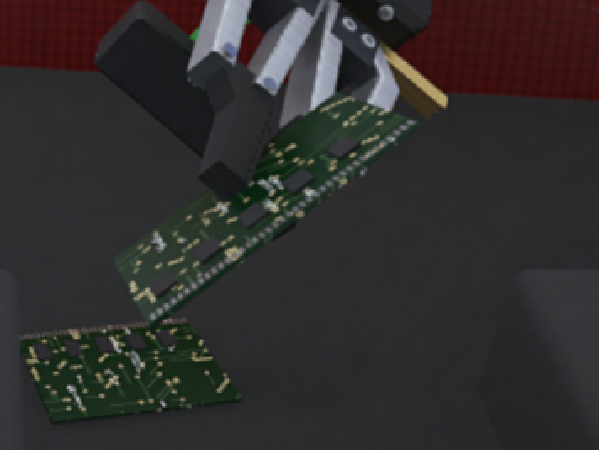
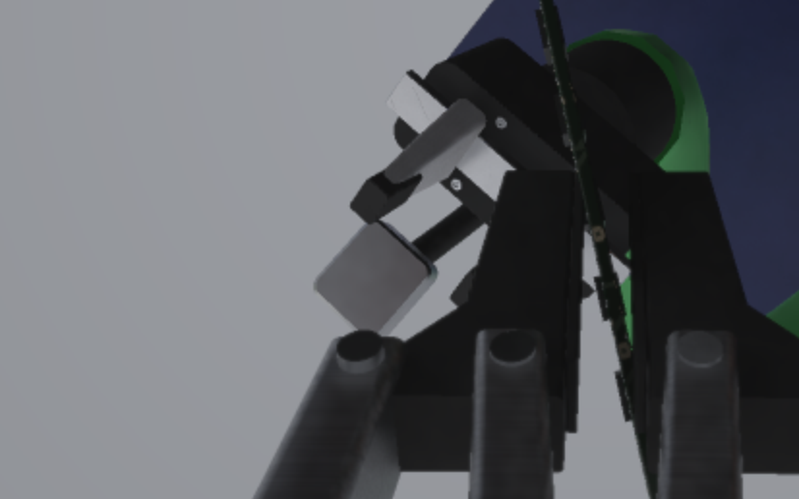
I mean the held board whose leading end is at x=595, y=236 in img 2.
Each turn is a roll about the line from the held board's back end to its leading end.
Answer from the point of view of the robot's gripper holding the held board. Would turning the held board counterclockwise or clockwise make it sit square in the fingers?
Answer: clockwise

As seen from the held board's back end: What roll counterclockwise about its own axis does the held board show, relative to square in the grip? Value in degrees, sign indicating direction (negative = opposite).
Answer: 13.1

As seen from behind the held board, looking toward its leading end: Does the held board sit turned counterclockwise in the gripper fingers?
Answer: yes
